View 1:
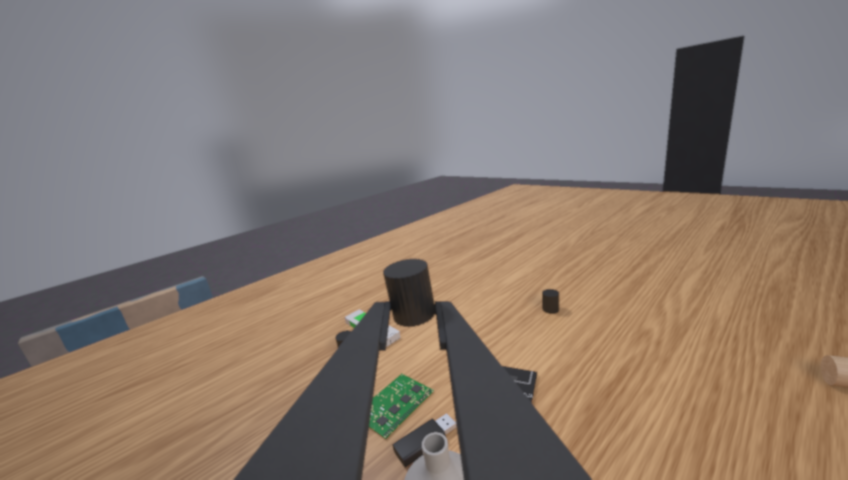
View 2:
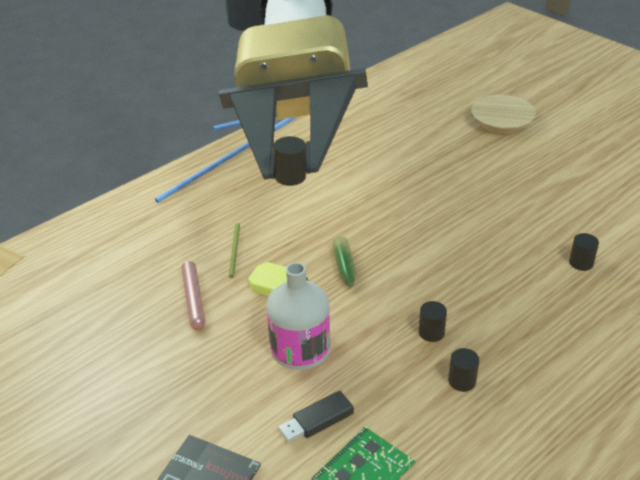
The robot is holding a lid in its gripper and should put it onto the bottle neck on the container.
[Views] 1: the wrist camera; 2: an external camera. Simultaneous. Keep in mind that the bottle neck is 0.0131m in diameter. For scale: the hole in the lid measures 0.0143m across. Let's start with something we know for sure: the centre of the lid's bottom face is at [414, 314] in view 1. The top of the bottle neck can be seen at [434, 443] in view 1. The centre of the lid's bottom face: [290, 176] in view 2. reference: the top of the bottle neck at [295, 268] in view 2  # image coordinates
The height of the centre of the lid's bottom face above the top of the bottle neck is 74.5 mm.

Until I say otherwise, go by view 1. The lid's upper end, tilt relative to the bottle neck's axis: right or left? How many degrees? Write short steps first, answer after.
Bottom at [414, 314]
20 mm back along its center line: [406, 273]
If it were straight, that would be at [408, 273]
The difference has a component of 1.9 px left
At about 2.38 px/mm, that's 1.9 / 2.38 = 0.8 mm
Its upper end leans asin(0.8 / 20) = 2° that way, so its bottom points right
Final answer: 2° left

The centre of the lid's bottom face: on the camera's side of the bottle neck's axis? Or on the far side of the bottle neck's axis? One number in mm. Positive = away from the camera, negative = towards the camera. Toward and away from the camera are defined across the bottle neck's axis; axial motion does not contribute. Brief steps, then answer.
View 1: bottom at [414, 314], bottle neck at [434, 443]
View 2: bottom at [290, 176], bottle neck at [295, 268]
Let g be the gap along the axis, d the offset away from view 1's camera, and s the offset to the right in view 1
s ≈ 0.0 mm
In view 1 it looks 49.5 mm out along the axis: 0.66 g + 0.76 d = 49.5
In view 2 it looks 55.1 mm out along the axis: 0.75 g - 0.66 d - 0.02 s = 55.1
Solving: g = 74.1 mm, d = 0.8 mm
Final answer: 0.8
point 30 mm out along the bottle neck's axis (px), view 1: [427, 396]
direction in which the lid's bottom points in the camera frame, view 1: [0.17, 0.93, 0.32]
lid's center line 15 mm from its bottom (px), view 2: [290, 156]
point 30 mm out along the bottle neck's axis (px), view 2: [293, 233]
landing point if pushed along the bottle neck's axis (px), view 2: [295, 269]
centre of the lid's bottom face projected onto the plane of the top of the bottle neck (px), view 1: [434, 441]
